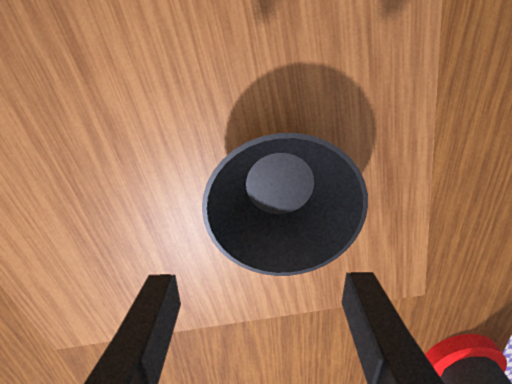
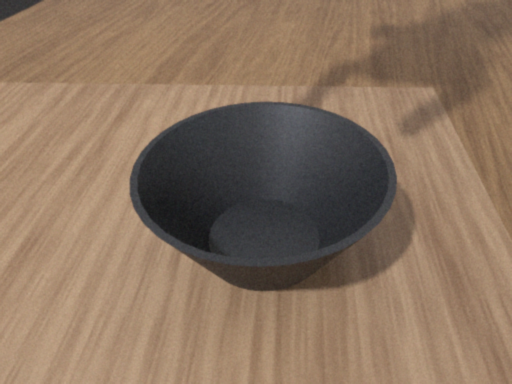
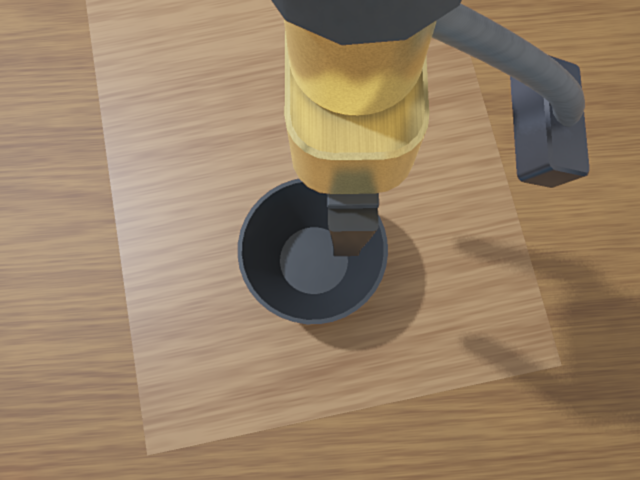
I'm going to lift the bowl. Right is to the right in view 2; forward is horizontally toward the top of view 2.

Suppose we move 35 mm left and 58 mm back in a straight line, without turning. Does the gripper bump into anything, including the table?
No
